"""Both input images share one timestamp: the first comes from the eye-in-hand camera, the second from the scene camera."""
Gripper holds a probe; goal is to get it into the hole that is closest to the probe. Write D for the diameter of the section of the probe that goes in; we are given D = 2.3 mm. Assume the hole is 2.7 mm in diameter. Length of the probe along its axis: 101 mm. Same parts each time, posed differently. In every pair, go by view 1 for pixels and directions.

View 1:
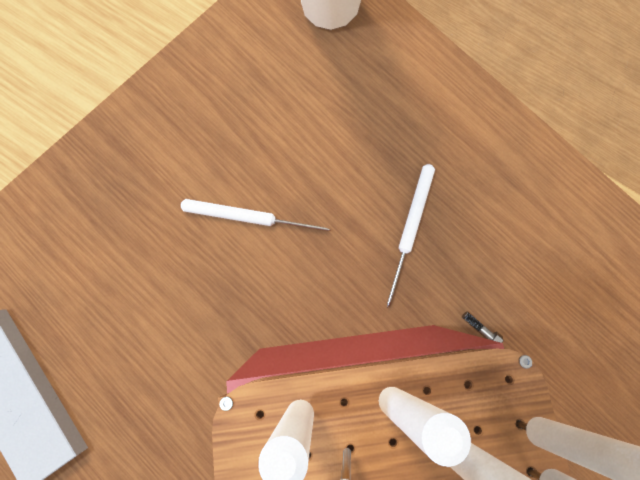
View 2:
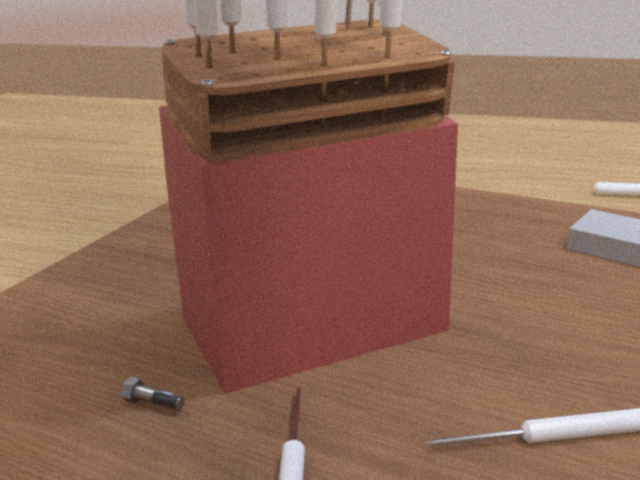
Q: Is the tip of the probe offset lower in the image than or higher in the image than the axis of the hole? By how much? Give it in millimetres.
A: Higher, 1.8 mm
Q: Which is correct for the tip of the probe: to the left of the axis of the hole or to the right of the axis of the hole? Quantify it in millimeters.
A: Left, 1.6 mm
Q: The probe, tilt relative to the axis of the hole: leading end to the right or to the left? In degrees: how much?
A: Right, 4 degrees
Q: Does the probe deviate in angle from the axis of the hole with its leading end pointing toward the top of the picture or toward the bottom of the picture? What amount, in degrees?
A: Up, 3 degrees
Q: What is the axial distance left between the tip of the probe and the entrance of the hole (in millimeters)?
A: 8.7 mm

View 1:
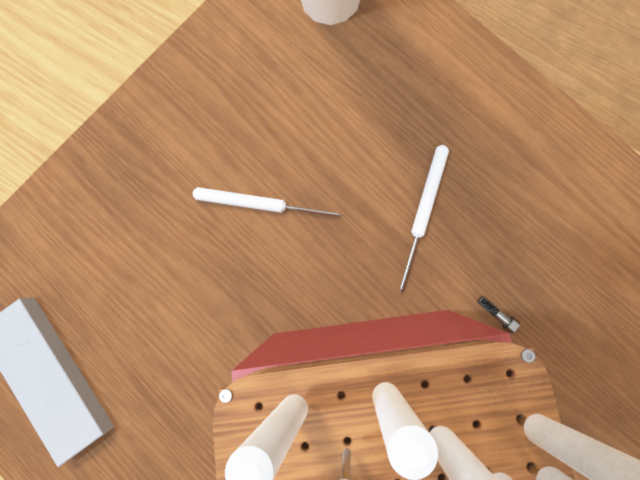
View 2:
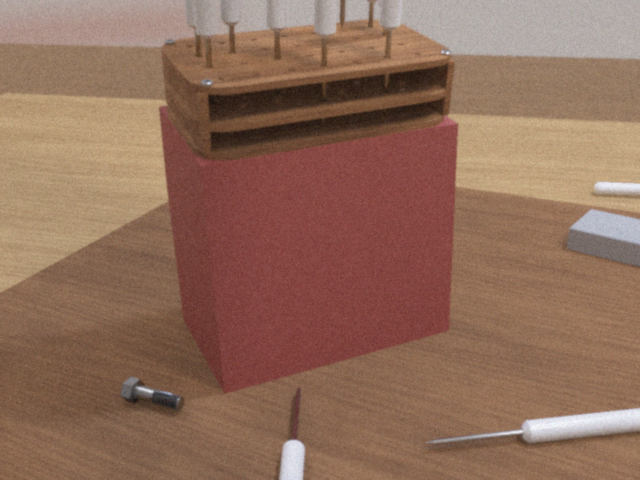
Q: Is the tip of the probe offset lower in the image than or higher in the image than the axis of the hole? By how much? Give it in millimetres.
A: Higher, 0.2 mm
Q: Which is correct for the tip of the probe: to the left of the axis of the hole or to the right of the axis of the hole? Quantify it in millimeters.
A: 0.0 mm
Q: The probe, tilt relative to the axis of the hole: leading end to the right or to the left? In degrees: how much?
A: 0 degrees
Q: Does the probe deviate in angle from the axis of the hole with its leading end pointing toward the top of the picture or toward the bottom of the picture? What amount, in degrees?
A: 0 degrees
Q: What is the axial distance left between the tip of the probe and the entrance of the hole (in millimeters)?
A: 9.5 mm

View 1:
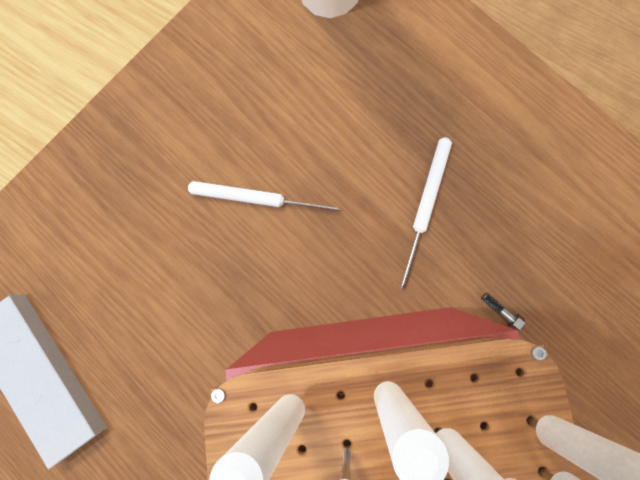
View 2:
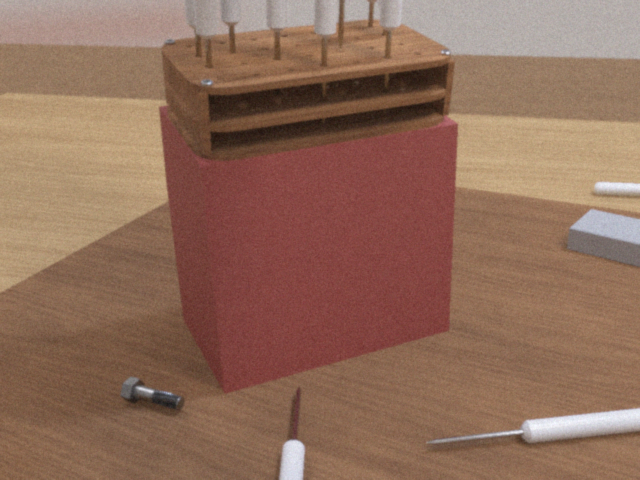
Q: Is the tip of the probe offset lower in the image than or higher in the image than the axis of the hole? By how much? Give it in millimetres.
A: Lower, 1.2 mm
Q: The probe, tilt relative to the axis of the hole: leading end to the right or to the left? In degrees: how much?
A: 0 degrees
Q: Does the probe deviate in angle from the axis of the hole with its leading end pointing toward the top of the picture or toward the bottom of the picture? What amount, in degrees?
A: 0 degrees
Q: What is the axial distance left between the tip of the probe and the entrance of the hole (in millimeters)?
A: 0.7 mm

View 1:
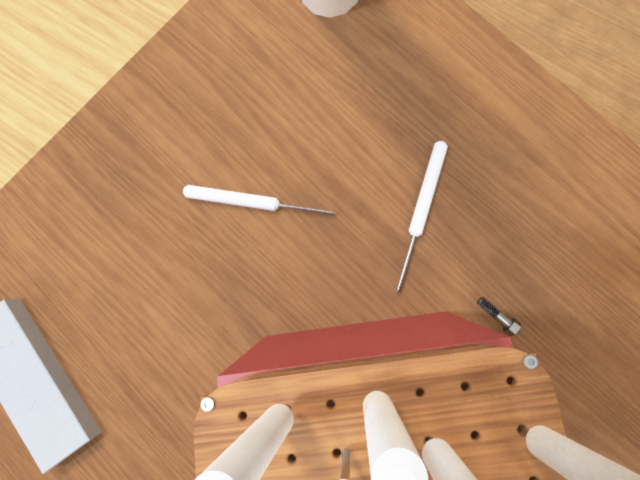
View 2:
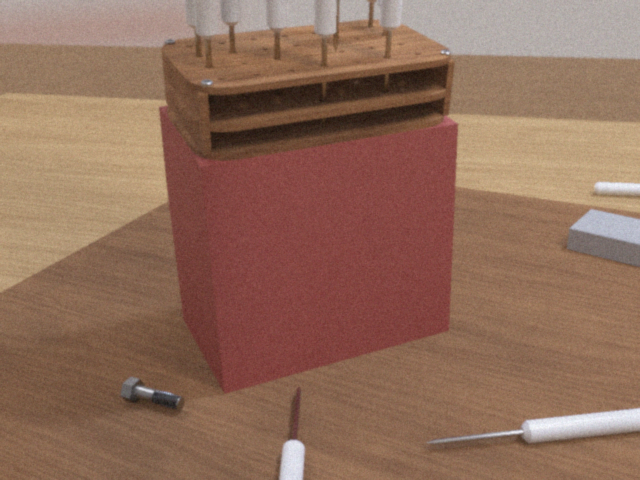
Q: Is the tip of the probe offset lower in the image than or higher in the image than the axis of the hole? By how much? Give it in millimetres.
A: Higher, 1.4 mm
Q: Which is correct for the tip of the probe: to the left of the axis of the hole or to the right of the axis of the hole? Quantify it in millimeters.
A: Right, 2.9 mm
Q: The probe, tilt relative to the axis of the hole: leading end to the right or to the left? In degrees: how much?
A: 0 degrees
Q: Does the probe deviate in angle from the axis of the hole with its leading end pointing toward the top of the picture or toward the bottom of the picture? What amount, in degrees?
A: 0 degrees
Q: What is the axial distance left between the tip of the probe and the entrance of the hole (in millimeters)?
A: 0.2 mm

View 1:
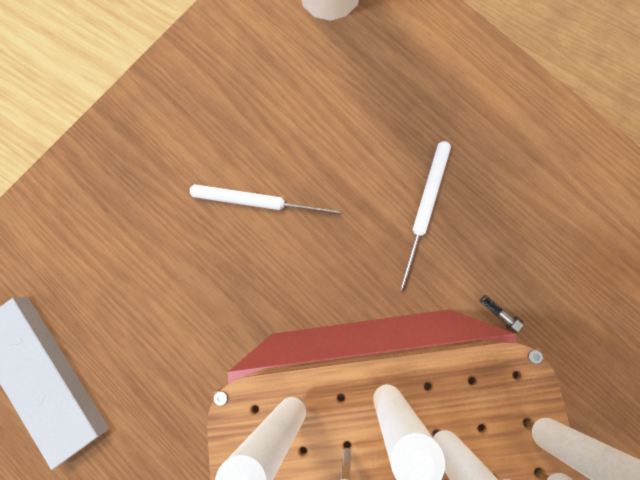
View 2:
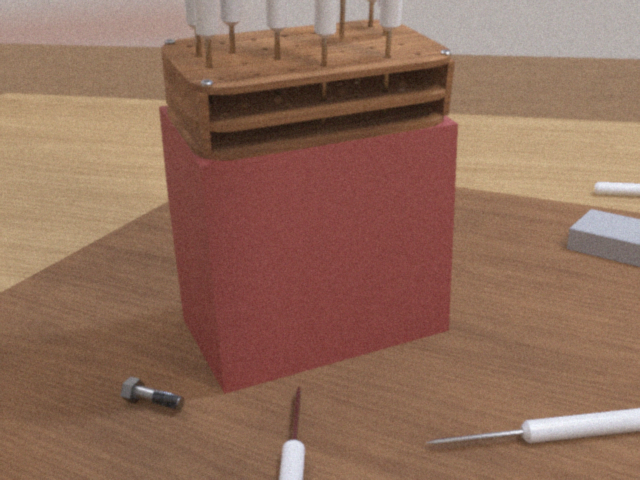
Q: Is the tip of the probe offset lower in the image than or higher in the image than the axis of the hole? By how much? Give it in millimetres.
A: Higher, 0.1 mm
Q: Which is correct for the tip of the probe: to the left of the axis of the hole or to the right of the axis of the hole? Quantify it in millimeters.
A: 0.0 mm
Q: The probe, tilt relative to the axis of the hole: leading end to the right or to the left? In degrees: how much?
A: 0 degrees
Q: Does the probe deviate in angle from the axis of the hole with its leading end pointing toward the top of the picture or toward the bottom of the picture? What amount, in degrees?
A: 0 degrees
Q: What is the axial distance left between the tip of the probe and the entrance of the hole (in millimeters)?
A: 3.7 mm
